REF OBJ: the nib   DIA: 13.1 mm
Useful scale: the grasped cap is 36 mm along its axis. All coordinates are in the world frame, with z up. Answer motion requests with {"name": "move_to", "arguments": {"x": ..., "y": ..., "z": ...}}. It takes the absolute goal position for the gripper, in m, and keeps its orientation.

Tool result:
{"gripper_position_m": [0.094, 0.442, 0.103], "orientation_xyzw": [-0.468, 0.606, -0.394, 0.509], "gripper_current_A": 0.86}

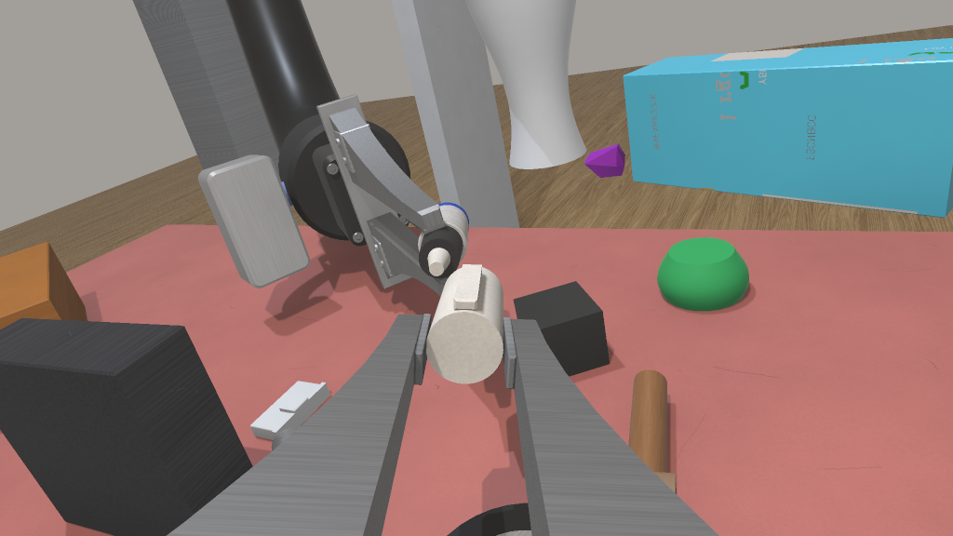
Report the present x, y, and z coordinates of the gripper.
[0.094, 0.442, 0.103]
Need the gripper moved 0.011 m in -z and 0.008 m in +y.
{"name": "move_to", "arguments": {"x": 0.094, "y": 0.450, "z": 0.092}}
